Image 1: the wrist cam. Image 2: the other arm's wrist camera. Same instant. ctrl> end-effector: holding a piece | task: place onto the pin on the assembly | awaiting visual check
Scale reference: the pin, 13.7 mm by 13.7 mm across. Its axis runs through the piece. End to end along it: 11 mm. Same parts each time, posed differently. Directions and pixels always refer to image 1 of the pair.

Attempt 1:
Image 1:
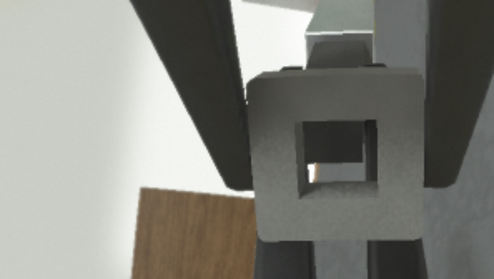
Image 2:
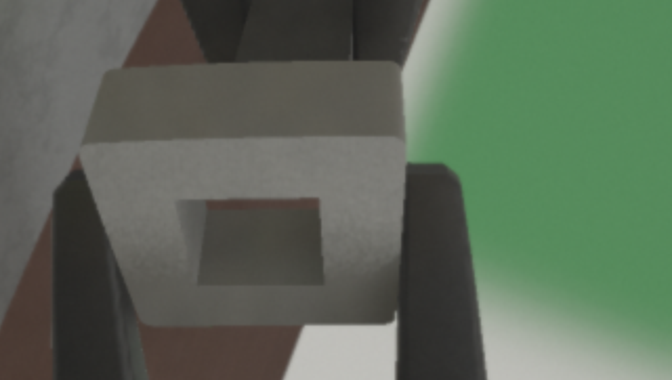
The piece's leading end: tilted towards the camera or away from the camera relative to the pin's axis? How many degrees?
8° away
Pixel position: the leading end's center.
(341, 145)
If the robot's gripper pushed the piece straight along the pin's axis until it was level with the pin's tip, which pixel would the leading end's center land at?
(342, 132)
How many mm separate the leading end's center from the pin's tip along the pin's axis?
7.7 mm

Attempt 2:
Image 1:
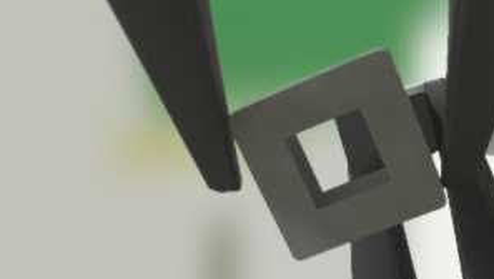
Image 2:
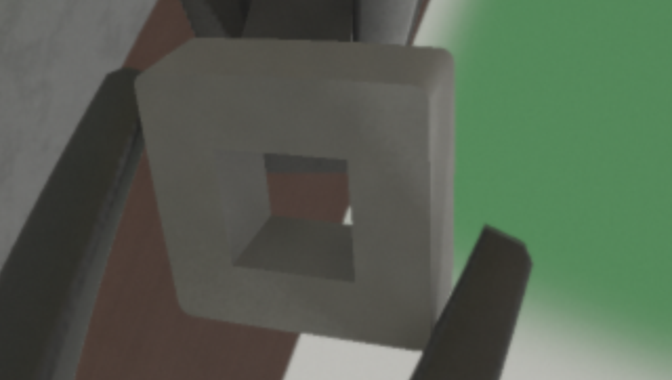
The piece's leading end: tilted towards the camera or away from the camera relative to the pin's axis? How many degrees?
16° away
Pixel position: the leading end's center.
(341, 145)
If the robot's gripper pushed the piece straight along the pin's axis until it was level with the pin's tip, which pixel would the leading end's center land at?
(354, 140)
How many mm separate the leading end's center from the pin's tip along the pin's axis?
6.7 mm
